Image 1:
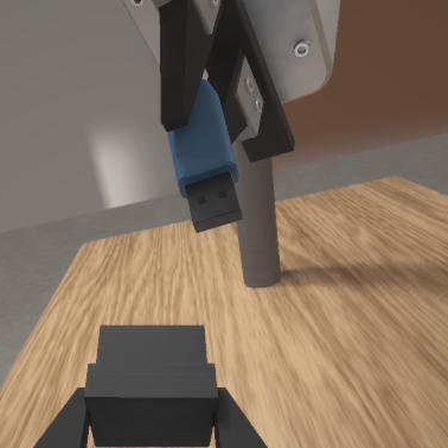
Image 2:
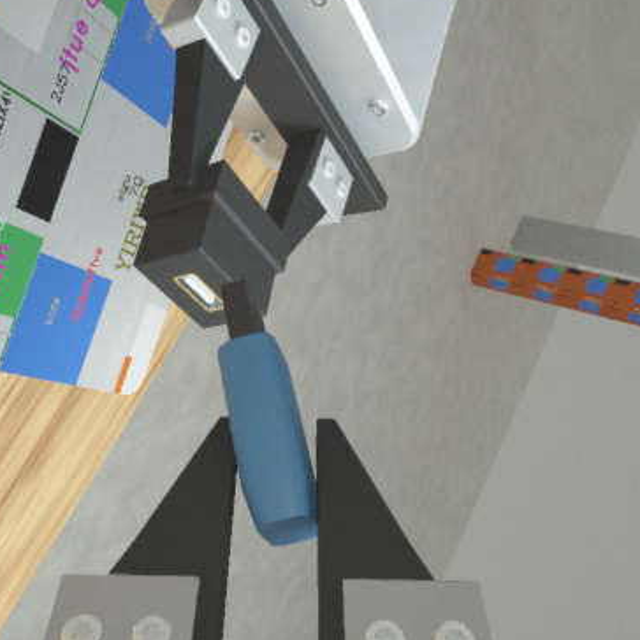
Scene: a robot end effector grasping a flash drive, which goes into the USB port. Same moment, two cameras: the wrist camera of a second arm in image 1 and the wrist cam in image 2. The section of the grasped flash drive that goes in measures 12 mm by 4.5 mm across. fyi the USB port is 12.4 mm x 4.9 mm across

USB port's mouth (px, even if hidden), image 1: (152, 347)
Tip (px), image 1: (218, 222)
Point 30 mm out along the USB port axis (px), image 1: (153, 272)
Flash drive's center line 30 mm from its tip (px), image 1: (196, 129)
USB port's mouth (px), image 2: (201, 293)
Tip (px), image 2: (241, 300)
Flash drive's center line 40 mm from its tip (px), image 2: (287, 517)
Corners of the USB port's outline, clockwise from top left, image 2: (175, 278), (193, 274), (225, 306), (208, 310)
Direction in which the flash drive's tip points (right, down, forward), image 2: [-0.20, -0.85, 0.49]
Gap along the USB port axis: 18.6 mm
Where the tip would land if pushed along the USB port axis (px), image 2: (259, 219)
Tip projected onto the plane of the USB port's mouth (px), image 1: (224, 271)

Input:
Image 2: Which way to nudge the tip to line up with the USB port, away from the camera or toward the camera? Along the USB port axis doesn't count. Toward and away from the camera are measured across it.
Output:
Away

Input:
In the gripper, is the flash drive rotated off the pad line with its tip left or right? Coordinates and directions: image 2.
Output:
Left

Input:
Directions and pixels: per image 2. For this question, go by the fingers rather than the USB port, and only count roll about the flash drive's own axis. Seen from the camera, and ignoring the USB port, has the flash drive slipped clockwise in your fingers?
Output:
No

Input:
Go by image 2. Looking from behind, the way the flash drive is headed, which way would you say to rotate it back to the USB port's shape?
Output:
Counterclockwise.

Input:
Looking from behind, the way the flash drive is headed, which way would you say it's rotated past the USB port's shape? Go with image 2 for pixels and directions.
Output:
Clockwise.

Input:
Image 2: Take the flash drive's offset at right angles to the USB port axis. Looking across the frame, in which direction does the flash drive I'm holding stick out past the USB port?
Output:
To the right.

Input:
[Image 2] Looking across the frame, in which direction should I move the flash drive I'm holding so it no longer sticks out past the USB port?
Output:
To the left.

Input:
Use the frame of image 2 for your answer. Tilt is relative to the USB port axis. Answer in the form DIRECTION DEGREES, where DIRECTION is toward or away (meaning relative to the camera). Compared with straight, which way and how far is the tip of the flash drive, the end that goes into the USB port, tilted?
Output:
away 6

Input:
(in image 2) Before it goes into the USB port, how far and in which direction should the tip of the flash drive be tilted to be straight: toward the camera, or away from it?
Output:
6° toward the camera

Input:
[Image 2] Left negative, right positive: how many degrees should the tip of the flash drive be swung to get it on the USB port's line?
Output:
20°

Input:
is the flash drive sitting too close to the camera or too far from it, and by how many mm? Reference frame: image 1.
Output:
too close to the camera, 24.7 mm

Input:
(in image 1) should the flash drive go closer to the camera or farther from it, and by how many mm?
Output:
farther from the camera, 24.7 mm

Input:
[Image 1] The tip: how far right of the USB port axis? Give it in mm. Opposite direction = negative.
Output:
18.1

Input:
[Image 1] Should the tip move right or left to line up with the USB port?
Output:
Left
